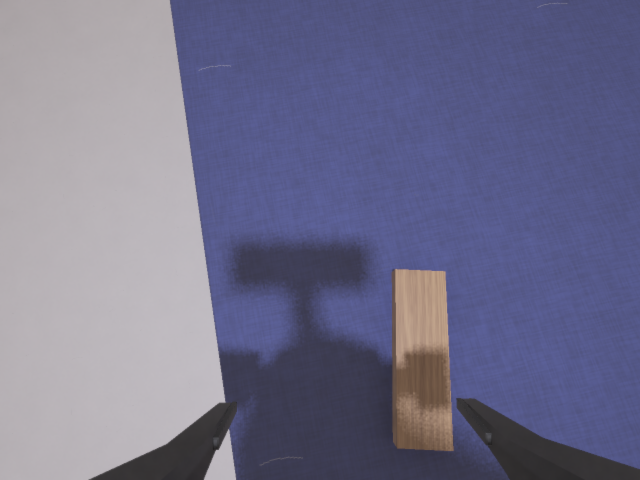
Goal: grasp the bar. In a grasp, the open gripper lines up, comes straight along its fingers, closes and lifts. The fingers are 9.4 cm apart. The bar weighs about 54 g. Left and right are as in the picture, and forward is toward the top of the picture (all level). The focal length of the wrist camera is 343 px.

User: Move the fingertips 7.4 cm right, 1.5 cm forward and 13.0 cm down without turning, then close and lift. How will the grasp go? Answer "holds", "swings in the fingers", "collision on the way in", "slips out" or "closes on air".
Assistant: holds

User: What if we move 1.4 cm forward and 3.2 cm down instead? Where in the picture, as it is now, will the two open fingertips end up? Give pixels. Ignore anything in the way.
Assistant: [253, 364] and [430, 361]

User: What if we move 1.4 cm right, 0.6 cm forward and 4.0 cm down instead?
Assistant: [280, 378] and [452, 375]

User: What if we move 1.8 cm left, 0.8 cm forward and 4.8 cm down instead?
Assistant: [226, 372] and [391, 369]
